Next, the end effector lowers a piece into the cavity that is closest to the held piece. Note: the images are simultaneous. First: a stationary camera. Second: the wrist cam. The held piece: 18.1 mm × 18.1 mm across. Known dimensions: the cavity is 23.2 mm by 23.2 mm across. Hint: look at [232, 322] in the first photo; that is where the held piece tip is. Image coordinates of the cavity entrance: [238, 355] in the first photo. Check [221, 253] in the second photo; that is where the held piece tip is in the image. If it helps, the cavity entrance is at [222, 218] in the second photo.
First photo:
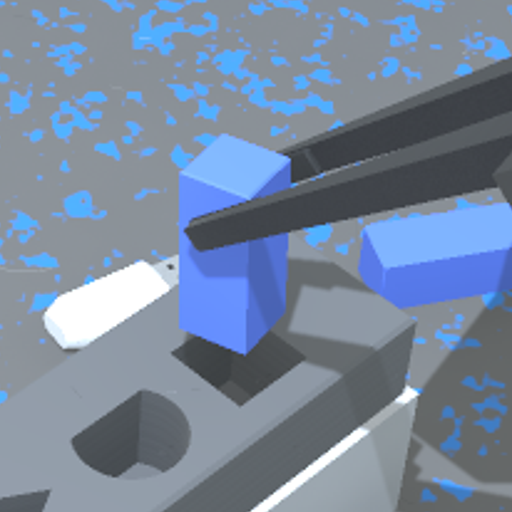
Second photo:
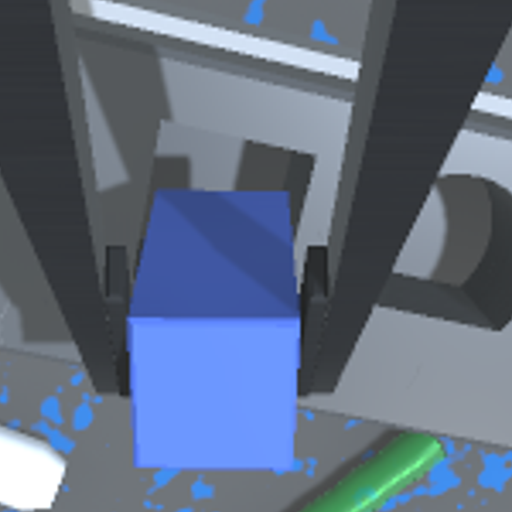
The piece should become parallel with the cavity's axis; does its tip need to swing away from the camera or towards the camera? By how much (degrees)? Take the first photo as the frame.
Away, 6.0°
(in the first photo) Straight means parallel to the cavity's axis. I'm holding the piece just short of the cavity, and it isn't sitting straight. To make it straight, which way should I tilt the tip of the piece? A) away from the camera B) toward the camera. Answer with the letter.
A
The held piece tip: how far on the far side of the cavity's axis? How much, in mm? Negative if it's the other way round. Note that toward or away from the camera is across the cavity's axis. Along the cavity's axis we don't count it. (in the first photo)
1.8
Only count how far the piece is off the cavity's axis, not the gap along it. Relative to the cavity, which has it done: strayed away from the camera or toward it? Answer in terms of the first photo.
away
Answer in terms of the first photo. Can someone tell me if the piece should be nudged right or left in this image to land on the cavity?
It should be nudged right.
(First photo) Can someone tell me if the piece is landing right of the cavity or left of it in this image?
It's landing left of it.
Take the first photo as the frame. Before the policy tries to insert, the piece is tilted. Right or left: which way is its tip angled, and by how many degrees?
Right, 3.3 degrees
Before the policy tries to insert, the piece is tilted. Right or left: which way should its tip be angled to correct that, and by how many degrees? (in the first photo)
Left, 3.3 degrees
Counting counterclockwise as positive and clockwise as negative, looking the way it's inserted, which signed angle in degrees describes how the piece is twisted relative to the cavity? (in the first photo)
12.4°
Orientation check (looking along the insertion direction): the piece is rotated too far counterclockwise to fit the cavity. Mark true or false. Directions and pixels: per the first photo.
True
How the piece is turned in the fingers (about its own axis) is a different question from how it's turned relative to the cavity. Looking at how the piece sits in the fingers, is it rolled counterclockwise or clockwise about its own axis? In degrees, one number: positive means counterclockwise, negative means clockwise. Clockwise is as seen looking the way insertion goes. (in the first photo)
0.0
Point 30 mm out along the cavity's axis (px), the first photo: [248, 266]
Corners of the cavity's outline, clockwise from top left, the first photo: [169, 353], [237, 306], [307, 357], [240, 407]
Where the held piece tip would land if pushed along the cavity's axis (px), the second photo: [218, 238]
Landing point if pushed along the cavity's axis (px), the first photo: [229, 349]
